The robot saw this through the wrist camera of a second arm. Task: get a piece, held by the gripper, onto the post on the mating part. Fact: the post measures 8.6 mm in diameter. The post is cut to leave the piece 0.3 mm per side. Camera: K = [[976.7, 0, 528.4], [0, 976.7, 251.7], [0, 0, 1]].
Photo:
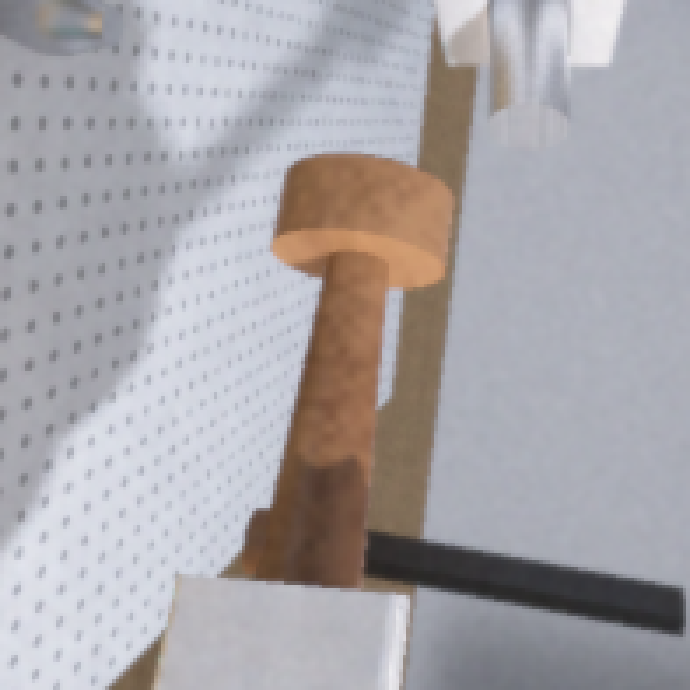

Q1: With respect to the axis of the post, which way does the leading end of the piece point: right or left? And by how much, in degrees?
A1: 4° right

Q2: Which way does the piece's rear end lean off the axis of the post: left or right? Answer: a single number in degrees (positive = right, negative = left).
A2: -4

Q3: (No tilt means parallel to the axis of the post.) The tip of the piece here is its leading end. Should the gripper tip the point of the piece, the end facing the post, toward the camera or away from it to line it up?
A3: Away from it

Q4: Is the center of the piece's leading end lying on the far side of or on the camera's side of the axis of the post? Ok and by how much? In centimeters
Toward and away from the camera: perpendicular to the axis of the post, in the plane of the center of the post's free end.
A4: 0.53 cm to the far side
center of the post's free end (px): [528, 127]
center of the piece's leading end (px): [370, 188]
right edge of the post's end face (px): [569, 129]
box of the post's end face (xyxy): [488, 103, 569, 149]
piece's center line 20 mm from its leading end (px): [341, 373]
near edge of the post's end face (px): [532, 103]
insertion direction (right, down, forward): [0.00, -0.89, 0.45]
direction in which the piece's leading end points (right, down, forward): [0.09, -0.93, 0.34]
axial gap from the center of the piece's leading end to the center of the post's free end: 0.52 cm
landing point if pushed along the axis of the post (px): [373, 146]
